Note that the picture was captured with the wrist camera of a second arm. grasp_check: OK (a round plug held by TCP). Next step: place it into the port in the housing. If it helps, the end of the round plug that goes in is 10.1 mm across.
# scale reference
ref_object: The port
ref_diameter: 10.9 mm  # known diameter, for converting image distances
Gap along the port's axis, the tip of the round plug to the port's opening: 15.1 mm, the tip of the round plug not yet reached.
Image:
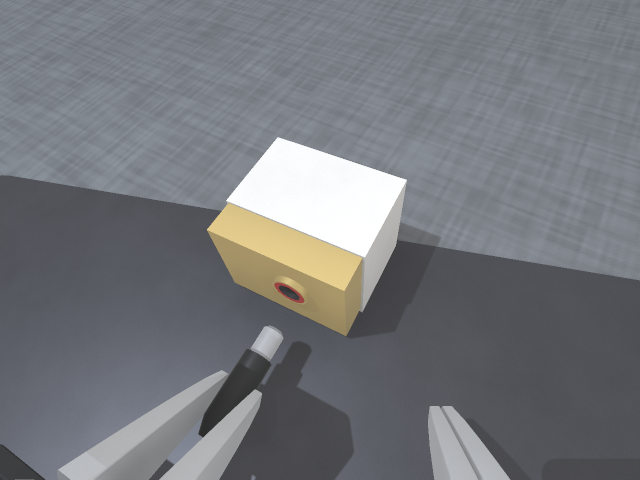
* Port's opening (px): (289, 292)
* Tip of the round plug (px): (275, 330)
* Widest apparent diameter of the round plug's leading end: 16 px
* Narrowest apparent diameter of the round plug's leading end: 4 px
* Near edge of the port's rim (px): (291, 289)
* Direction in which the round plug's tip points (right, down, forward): [0.47, -0.74, 0.48]
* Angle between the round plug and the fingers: 32.1 deg
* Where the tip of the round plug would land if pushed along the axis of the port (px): (292, 302)
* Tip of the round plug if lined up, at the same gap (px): (271, 321)
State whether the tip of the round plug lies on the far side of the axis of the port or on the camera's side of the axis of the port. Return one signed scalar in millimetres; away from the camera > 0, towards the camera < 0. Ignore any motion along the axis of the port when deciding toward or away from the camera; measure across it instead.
9.5
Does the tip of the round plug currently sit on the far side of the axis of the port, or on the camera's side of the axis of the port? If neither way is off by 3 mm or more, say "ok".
Far side
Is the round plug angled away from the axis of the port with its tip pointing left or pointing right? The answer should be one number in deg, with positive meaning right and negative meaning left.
0.5
